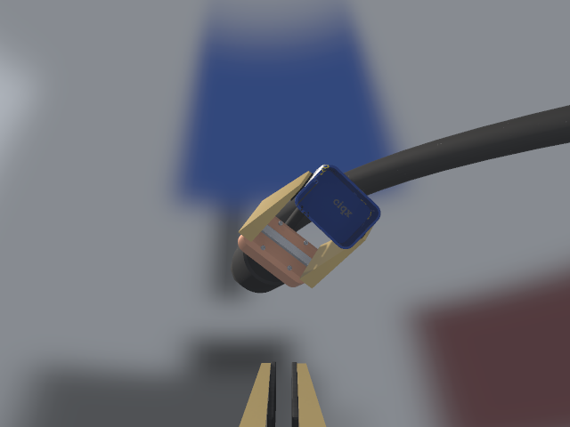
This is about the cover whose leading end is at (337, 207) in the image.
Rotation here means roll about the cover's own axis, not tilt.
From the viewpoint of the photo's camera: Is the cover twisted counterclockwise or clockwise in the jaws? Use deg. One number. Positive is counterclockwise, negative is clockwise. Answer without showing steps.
-6

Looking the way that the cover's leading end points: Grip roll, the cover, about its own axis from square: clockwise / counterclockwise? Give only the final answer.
Counterclockwise

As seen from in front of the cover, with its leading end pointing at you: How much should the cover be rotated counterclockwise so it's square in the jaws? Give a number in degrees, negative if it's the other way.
6
